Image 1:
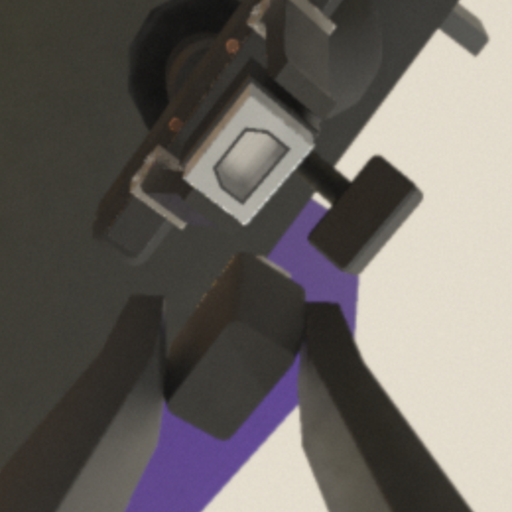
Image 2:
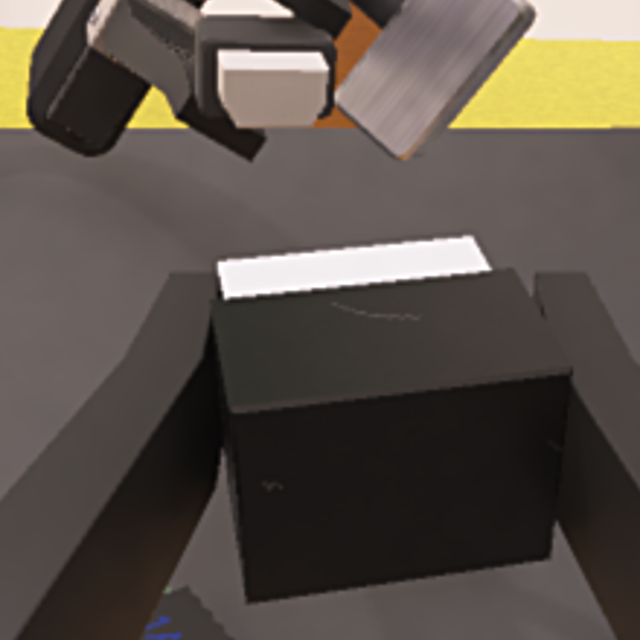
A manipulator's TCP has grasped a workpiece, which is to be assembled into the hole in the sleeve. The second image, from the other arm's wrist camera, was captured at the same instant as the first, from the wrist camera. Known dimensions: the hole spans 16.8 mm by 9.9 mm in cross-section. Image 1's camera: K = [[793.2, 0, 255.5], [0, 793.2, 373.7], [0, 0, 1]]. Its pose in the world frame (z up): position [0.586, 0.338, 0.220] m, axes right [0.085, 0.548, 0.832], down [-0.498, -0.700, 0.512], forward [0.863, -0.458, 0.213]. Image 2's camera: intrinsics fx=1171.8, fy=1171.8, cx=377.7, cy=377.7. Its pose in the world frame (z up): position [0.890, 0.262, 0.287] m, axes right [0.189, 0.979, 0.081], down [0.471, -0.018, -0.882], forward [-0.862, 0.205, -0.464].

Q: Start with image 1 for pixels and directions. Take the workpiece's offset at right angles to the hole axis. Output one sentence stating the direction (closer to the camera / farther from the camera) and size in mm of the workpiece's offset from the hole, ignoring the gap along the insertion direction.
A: The workpiece is 2 mm closer to the camera.
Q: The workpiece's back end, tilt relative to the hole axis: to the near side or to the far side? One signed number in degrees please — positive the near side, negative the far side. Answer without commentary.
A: 1
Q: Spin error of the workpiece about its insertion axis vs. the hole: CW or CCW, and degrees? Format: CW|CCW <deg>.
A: CCW 5
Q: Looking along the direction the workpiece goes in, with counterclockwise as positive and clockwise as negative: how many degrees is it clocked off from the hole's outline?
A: 5°
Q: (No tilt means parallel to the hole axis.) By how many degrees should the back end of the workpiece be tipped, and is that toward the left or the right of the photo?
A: 2°, toward the right.
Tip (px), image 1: (239, 294)
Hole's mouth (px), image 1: (247, 162)
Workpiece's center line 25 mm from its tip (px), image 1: (230, 375)
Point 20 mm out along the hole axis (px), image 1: (245, 194)
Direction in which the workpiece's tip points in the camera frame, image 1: [0.04, -0.55, 0.84]
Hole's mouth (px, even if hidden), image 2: (347, 328)
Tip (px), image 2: (275, 98)
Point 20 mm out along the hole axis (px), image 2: (317, 241)
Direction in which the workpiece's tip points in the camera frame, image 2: [0.20, 0.53, -0.82]
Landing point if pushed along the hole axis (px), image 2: (360, 335)
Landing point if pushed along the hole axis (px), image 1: (247, 155)
